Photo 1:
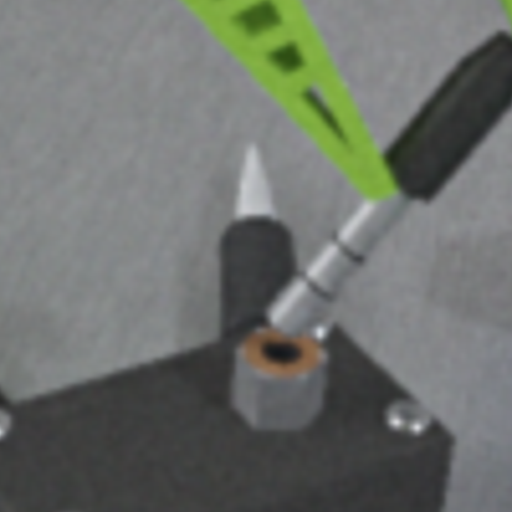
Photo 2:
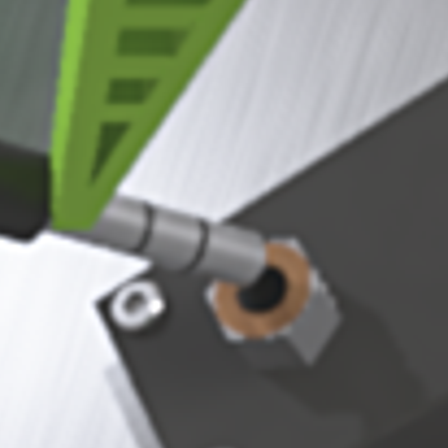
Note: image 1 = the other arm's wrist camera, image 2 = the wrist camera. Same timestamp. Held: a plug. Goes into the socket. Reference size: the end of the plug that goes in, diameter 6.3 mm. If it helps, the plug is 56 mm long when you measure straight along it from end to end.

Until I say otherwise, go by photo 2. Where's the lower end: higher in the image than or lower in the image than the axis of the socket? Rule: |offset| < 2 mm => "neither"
neither

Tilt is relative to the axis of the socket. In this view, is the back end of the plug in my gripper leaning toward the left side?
Yes

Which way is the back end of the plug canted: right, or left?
It's canted left.

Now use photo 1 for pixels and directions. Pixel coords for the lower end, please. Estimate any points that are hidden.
(281, 327)

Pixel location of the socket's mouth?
(281, 352)

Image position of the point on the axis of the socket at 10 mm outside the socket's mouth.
(286, 297)

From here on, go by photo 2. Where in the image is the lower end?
(253, 262)

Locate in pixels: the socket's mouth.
(262, 289)

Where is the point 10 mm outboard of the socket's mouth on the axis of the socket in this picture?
(236, 254)

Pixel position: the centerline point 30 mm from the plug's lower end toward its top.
(35, 199)

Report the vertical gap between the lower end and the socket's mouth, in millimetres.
5.3 mm

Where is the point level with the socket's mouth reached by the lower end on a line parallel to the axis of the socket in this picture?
(266, 280)

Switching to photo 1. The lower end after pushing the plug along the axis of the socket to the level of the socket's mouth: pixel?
(278, 356)

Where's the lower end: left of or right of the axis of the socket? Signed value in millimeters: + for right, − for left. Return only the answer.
-0.4
